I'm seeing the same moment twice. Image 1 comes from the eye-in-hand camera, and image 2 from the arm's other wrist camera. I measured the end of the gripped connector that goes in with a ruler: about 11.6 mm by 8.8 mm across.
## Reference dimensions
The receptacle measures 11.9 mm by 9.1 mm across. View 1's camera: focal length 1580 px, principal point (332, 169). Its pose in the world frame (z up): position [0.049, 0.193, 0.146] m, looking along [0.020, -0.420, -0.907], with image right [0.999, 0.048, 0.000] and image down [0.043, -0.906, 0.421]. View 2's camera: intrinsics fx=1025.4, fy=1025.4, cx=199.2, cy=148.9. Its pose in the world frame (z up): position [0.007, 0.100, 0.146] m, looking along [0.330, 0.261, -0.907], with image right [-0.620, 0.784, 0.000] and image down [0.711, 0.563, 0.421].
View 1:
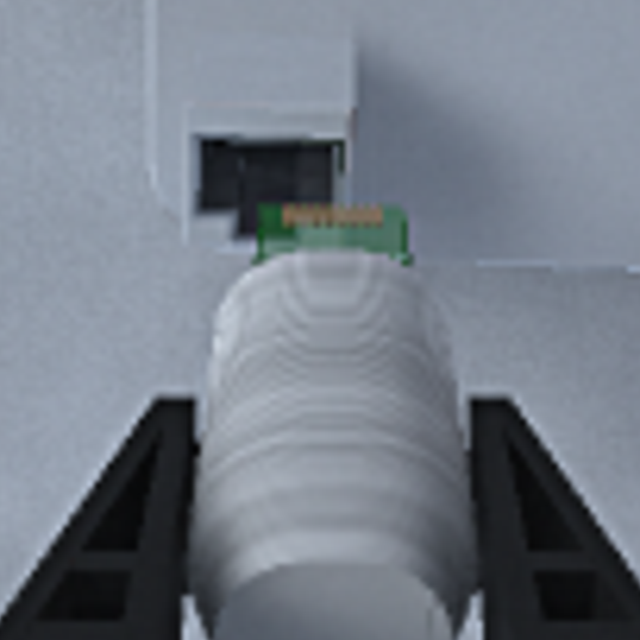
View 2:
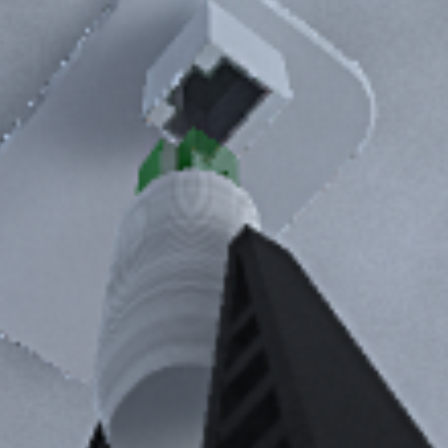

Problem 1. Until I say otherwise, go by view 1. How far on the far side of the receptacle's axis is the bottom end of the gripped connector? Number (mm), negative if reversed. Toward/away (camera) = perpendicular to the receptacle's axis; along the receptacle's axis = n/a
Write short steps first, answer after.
View 1: leading end at (332, 240), receptacle at (267, 179)
View 2: leading end at (187, 174), receptacle at (216, 109)
Let g be the gap along the axis, d the offset away from view 1's camera, and s the offset to the right in view 1
s ≈ 5.7 mm
In view 1 it looks 4.5 mm out along the axis: 0.43 g + 0.9 d - 0.04 s = 4.5
In view 2 it looks 7.9 mm out along the axis: 0.39 g - 0.6 d + 0.7 s = 7.9
Solving: g = 10.4 mm, d = 0.3 mm
So: 0.3
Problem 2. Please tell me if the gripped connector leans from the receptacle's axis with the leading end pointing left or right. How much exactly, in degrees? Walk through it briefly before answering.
Leading end at (332, 240)
30 mm back along its center line: (332, 458)
If it were straight, that would be at (332, 458)
The difference has a component of 0.0 px left
At about 15.58 px/mm, that's 0.0 / 15.58 = 0.0 mm
Its rear end leans asin(0.0 / 30) = 0° that way
So: 0°
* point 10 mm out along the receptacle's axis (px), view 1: (263, 231)
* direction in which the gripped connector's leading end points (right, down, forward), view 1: [0.00, -0.42, 0.91]
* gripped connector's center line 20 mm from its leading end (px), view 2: (185, 257)
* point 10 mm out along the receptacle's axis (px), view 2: (217, 140)
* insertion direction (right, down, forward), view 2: [0.00, -0.42, 0.91]
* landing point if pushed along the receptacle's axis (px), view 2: (188, 139)
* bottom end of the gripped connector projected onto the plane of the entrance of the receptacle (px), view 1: (332, 183)
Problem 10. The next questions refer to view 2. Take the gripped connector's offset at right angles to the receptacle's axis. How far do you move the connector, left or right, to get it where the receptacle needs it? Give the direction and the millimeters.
3.7 mm right
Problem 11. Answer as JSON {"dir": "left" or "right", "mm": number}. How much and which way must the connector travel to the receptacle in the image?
{"dir": "right", "mm": 3.7}
